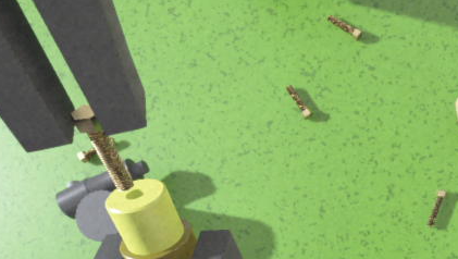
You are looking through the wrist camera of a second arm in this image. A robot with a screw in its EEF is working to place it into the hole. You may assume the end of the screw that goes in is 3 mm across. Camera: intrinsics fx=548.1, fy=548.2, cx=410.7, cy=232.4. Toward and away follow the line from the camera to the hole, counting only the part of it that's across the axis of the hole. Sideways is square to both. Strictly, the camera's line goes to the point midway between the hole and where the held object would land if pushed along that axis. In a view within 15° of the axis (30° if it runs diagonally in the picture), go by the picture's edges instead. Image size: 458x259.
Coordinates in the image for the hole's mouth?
[135, 194]
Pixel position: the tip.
[126, 186]
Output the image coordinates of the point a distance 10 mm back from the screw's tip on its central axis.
[102, 142]
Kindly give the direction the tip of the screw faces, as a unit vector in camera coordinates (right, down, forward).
[0.03, 0.69, 0.72]
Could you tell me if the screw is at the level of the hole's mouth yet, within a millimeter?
No
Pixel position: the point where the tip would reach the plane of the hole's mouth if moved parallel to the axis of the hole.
[133, 201]
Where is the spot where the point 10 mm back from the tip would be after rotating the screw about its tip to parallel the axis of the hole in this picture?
[102, 138]
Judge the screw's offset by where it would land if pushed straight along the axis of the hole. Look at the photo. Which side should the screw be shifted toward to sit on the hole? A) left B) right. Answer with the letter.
B
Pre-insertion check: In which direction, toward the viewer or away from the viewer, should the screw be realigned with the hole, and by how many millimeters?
Away from the viewer, 2.2 mm
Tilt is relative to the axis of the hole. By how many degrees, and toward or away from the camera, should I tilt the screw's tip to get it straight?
7.2 degrees, toward the camera.
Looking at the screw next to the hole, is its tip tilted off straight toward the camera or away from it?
Its tip is tilted off away from the camera.
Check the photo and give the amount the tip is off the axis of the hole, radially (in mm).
2.3 mm
